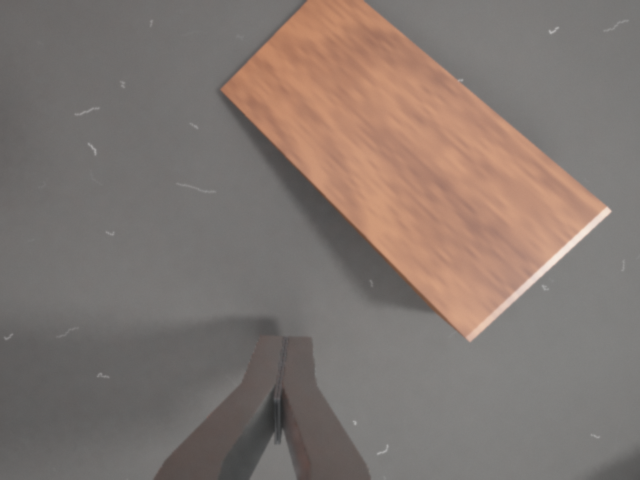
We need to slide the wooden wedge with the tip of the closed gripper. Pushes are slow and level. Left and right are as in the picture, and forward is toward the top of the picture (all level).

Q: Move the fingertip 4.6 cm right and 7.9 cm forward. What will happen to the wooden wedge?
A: It slides, and turns clockwise by about 30° (seen from above).

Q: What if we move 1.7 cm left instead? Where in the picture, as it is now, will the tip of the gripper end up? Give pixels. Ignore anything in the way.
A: (240, 356)
